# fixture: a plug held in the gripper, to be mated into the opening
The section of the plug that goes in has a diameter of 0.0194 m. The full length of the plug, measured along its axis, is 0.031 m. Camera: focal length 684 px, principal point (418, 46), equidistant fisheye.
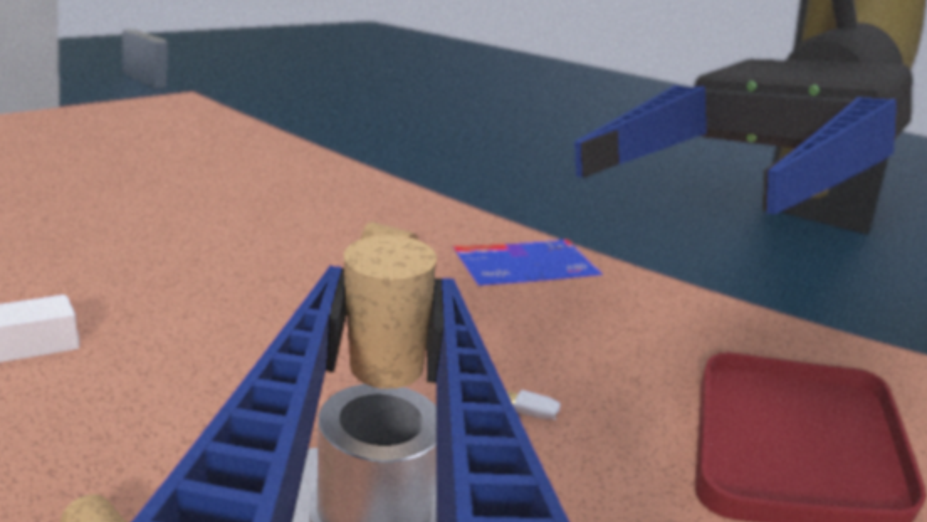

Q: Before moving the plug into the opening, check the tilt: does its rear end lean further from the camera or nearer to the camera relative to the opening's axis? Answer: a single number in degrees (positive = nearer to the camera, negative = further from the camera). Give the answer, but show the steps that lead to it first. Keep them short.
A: If it were straight, the plug would be seen about 54° from end-on
It's seen about 52° from end-on
Its rear end leans 54 - 52 = 2° nearer to the camera, so its bottom points further from the camera
So: 2
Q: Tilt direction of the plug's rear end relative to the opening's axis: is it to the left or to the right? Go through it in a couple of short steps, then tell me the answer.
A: Bottom at (386, 366)
30 mm back along its center line: (390, 260)
If it were straight, that would be at (395, 258)
The difference has a component of 5.5 px to the left
At about 4.5 px/mm, that's 5.5 / 4.5 = 1.2 mm
Its rear end leans asin(1.2 / 30) = 2° that way, so its bottom points to the right
So: Left
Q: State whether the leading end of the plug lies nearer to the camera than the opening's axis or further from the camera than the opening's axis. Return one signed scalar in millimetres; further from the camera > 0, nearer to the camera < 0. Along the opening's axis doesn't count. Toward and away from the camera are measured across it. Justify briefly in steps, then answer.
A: Bottom at (386, 366), opening at (381, 419)
Gap along the axis ≈ 8.4 mm
Pushed straight in, it lands at (384, 392)
Its miss has a component of 26.7 px further from the camera
Scale that way ≈ 2.52 px/mm
Offset = 26.7 / 2.52 = 10.6 mm
So: 10.6
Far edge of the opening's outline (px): (383, 394)
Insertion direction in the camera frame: [-0.08, 0.98, 0.16]
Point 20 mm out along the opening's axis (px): (386, 351)
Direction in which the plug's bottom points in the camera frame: [-0.04, 0.98, 0.19]
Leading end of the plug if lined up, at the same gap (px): (383, 392)
